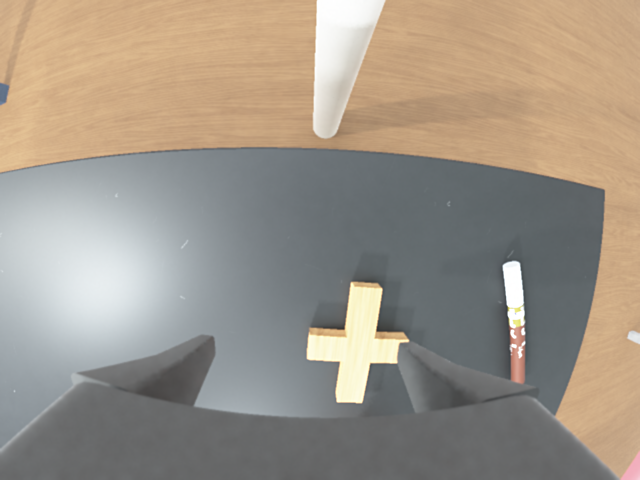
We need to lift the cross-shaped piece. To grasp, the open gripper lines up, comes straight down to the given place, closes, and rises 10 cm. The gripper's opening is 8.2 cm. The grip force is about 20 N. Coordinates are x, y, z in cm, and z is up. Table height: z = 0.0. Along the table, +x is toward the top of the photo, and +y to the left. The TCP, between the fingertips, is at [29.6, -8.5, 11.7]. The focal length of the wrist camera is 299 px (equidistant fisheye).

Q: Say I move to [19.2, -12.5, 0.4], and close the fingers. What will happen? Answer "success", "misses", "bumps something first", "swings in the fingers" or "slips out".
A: success

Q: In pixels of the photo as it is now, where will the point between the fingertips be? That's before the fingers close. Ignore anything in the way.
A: [353, 391]
